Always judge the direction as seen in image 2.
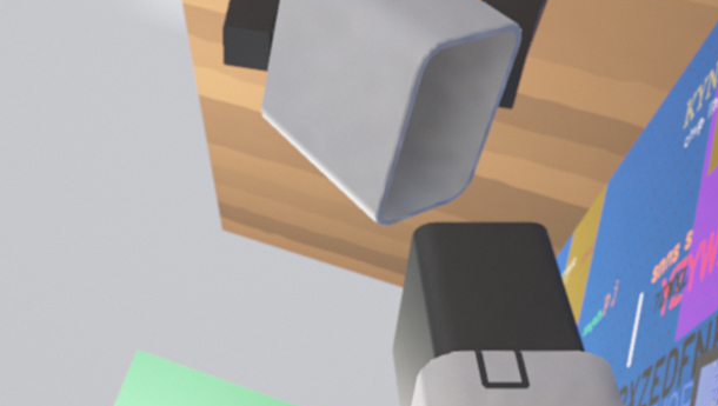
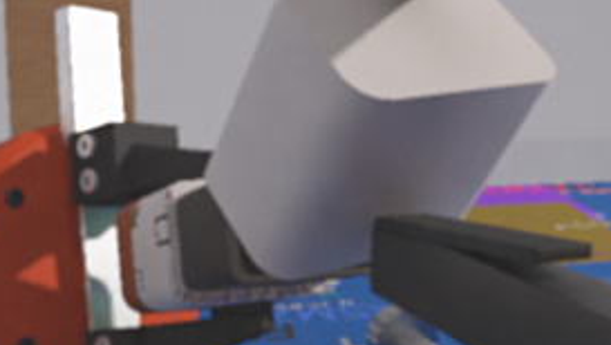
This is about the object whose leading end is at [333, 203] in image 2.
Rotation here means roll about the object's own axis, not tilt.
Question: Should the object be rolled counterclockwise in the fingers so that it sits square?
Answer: No
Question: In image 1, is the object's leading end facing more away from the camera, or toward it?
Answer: Toward
